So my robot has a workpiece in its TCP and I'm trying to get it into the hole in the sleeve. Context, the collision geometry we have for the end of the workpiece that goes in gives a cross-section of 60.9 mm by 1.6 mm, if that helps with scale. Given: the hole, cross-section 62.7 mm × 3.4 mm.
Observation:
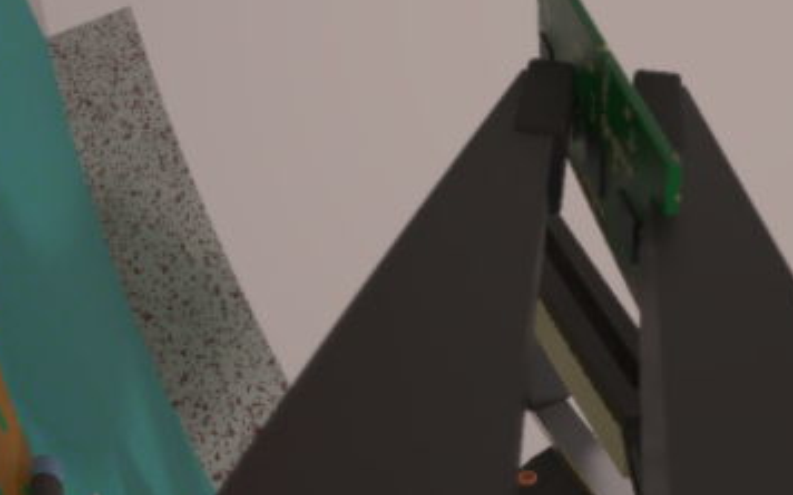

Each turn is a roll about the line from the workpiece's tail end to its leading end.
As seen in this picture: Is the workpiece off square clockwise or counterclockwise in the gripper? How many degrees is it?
20° counterclockwise

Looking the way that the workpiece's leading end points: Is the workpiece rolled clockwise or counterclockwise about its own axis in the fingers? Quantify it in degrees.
20° counterclockwise

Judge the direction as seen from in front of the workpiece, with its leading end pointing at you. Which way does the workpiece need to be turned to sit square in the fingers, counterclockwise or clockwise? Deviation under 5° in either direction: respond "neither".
counterclockwise
